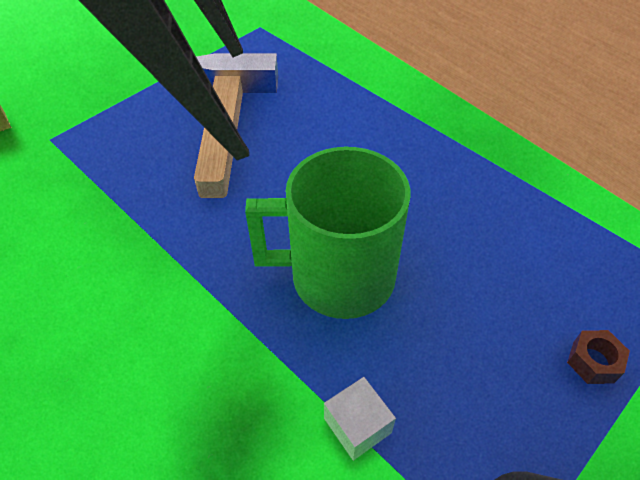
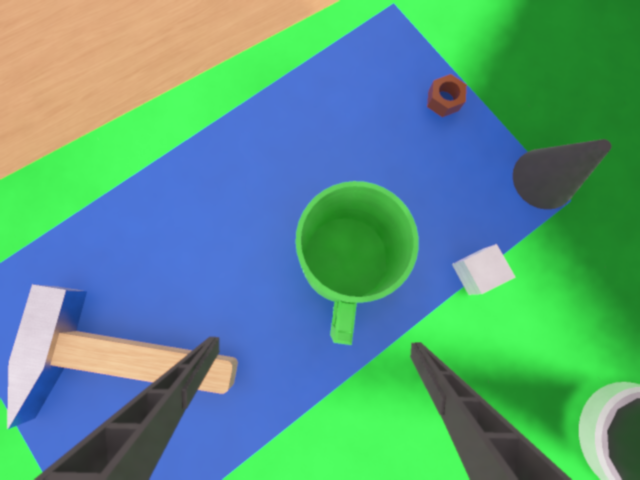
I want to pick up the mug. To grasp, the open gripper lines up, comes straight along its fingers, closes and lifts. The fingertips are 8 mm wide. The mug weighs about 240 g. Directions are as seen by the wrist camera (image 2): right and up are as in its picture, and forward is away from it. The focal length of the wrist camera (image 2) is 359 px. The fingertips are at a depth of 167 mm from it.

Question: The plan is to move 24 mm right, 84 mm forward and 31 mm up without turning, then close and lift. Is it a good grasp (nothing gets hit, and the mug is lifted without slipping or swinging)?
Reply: Yes.

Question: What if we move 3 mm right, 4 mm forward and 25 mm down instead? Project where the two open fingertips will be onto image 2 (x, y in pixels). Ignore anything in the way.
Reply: [229, 394] and [415, 399]

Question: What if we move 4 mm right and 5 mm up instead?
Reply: [229, 333] and [419, 338]

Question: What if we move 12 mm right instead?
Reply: [246, 344] and [437, 349]

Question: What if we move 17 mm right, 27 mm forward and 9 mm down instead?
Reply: [264, 347] and [428, 351]

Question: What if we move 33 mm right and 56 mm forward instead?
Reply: [297, 318] and [440, 322]

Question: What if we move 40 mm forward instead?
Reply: [239, 324] and [392, 328]

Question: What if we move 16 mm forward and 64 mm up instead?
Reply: [228, 210] and [402, 215]
